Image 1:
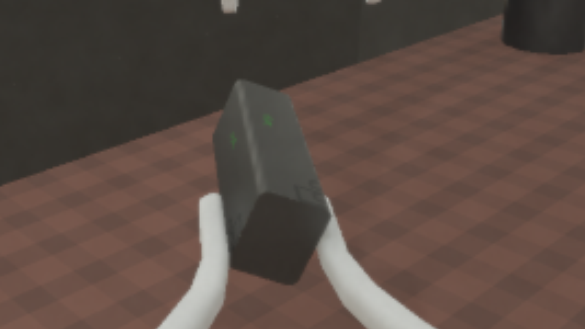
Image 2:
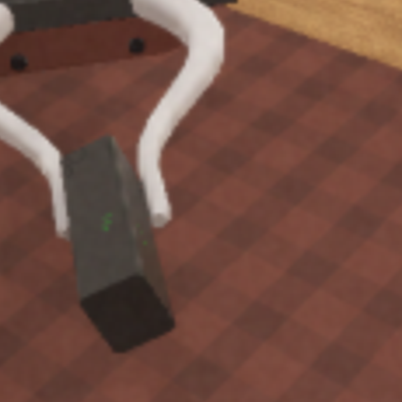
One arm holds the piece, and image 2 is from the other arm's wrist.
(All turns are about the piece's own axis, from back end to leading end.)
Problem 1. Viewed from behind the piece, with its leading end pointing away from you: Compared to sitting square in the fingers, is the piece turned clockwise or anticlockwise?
clockwise
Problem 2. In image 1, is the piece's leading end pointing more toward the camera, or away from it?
away
